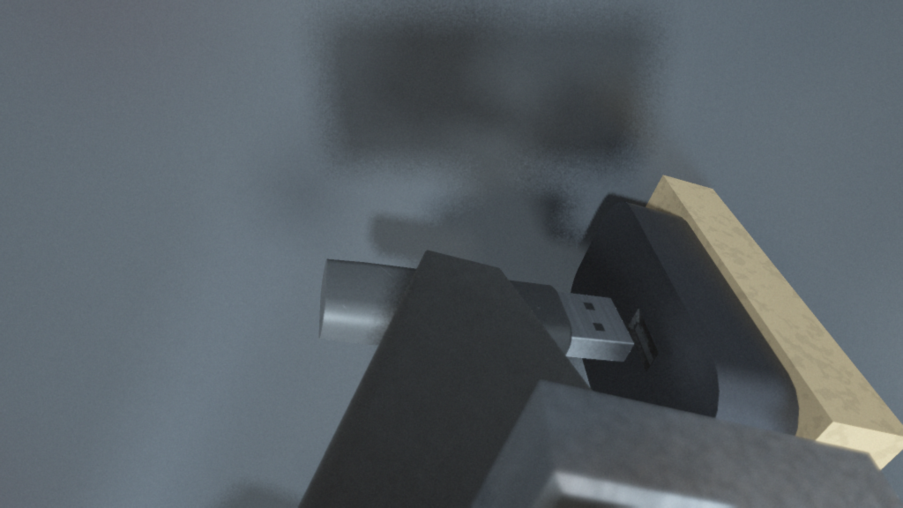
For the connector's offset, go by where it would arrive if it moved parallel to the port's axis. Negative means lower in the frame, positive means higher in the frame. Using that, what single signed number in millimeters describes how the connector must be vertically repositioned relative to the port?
-1 mm
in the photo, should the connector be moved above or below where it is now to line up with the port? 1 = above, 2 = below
2
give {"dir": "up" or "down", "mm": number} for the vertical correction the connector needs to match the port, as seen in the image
{"dir": "down", "mm": 1}
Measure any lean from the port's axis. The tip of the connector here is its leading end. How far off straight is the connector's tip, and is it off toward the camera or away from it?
4°, away from the camera
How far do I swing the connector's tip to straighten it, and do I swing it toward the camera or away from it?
4°, toward the camera
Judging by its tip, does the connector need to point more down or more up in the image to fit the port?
down
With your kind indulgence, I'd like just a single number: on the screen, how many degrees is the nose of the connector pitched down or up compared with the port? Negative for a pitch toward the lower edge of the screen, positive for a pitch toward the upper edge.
+6°
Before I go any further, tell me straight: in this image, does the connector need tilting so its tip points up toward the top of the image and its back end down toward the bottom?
No
